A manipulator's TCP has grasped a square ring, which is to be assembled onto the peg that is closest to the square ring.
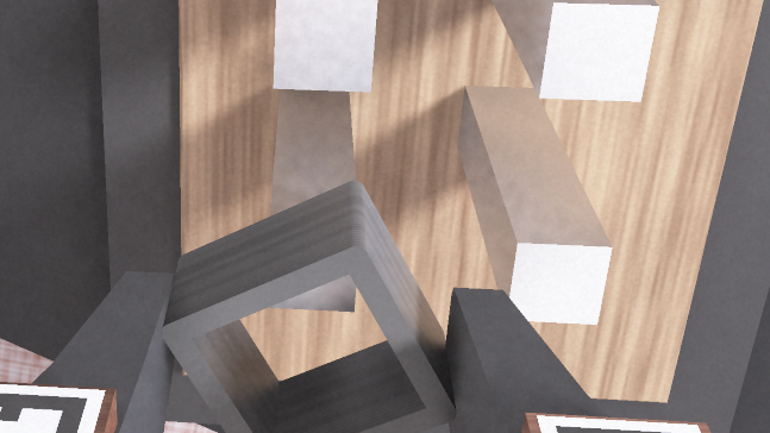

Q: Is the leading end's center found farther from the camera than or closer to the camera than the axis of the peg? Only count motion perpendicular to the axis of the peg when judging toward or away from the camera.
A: Farther
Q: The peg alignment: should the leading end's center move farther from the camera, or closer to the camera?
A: Closer
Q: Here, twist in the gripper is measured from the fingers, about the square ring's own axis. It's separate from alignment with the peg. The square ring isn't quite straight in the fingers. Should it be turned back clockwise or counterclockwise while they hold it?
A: It should be turned back clockwise, 30 degrees.
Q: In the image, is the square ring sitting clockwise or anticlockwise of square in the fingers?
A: anticlockwise
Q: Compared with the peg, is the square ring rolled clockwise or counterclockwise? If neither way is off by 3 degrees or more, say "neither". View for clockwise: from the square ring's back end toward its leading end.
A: Counterclockwise
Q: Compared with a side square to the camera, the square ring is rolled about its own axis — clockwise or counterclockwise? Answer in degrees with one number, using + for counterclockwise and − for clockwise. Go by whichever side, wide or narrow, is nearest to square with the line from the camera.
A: 29
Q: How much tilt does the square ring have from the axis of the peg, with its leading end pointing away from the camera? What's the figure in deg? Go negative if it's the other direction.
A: 0
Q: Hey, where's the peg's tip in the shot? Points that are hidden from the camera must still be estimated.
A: (312, 272)
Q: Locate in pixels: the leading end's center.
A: (311, 297)
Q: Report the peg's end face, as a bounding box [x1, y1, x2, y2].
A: [266, 231, 360, 312]
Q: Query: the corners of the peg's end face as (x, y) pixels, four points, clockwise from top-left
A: (268, 231), (360, 235), (354, 312), (266, 307)
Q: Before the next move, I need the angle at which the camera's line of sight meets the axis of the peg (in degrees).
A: 32 degrees
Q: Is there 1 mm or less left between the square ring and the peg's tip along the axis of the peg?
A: Yes
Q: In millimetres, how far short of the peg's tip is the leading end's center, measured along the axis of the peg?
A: 0.5 mm
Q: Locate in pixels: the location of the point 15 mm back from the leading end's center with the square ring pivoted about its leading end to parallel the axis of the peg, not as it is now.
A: (311, 357)
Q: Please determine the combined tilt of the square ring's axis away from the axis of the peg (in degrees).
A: 1 degree
